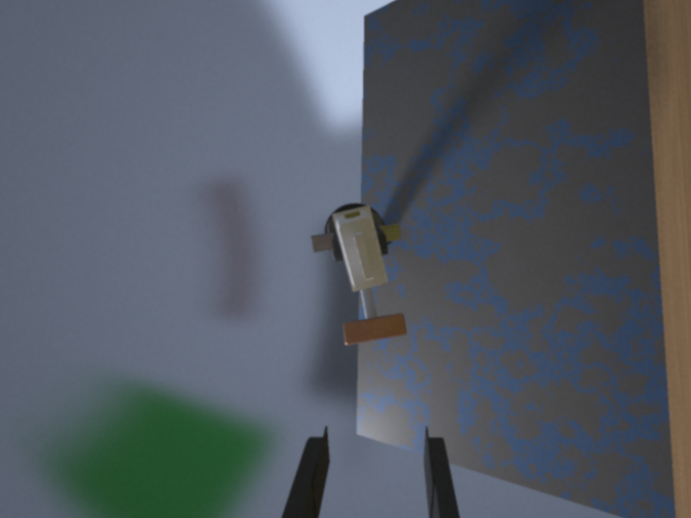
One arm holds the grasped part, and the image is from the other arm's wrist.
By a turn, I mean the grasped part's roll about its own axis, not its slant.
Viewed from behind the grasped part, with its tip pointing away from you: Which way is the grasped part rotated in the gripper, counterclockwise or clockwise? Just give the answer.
clockwise
